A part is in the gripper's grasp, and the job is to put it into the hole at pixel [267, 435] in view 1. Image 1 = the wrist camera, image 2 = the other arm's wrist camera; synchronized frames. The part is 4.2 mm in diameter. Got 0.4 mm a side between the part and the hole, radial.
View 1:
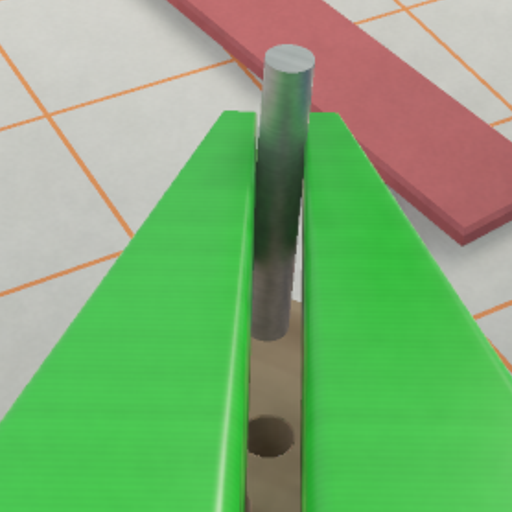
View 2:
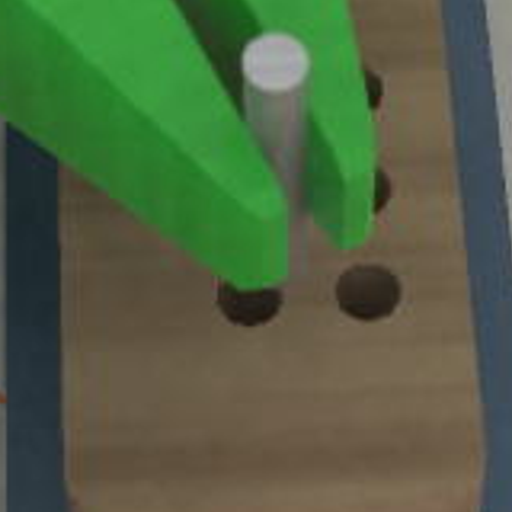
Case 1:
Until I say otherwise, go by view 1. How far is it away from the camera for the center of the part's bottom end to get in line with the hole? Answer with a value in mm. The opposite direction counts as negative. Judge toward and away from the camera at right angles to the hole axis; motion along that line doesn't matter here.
-3.6
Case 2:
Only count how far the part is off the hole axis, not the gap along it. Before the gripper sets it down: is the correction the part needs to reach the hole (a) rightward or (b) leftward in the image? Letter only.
a
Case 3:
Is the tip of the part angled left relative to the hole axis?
yes
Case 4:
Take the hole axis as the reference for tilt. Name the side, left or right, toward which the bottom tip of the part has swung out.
left
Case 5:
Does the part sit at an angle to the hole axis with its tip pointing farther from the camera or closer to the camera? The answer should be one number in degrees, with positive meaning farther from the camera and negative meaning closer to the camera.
-2
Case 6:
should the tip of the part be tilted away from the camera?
yes
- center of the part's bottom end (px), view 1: (266, 325)
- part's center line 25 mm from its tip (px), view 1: (286, 102)
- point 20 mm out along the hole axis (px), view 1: (276, 278)
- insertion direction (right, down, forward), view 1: [-0.05, 0.83, 0.55]
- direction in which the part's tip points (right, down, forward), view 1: [-0.08, 0.85, 0.51]
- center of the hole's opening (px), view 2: (249, 296)
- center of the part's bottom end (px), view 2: (278, 262)
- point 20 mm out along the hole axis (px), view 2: (246, 162)
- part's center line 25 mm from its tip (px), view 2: (275, 96)
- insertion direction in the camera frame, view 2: [0.03, 0.54, 0.84]
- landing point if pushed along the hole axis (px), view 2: (278, 330)
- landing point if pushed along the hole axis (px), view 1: (261, 405)
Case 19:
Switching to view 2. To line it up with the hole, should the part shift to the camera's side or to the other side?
the other side
